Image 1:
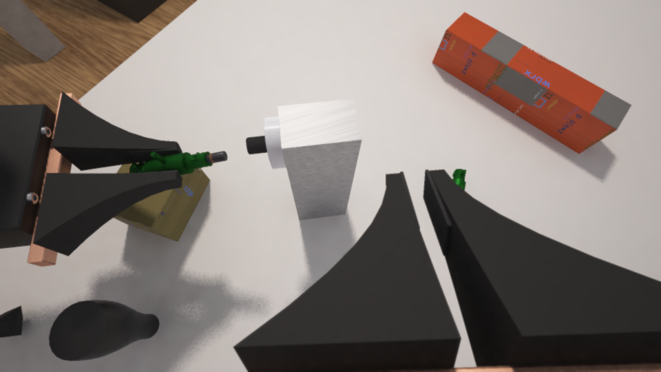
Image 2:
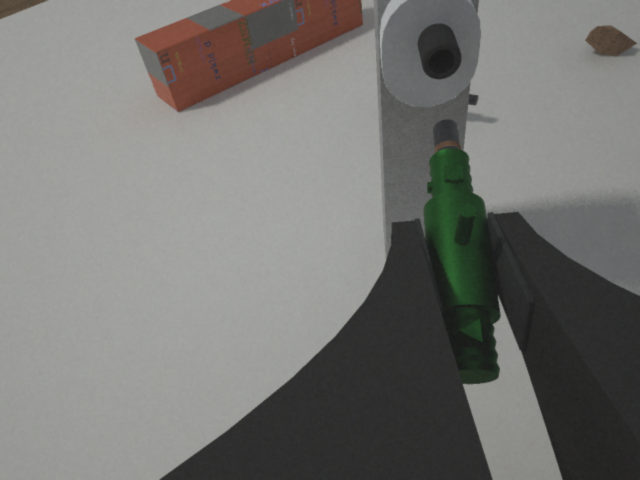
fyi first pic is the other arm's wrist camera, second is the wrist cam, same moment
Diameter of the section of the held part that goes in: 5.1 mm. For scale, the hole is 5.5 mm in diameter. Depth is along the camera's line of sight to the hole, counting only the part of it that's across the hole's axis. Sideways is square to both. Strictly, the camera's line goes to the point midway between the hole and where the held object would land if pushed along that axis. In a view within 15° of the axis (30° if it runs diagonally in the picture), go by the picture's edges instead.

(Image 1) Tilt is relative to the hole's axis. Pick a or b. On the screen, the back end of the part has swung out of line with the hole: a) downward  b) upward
a

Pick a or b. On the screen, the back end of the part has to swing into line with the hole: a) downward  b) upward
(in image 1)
b

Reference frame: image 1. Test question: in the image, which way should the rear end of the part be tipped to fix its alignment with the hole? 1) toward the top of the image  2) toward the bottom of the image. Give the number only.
1

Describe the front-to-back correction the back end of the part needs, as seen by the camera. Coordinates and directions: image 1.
Leaning toward the camera

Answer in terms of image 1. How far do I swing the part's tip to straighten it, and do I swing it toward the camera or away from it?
13°, away from the camera

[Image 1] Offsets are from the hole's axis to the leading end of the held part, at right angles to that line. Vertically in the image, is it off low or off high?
Low

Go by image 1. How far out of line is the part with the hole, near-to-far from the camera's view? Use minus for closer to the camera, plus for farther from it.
+7 mm
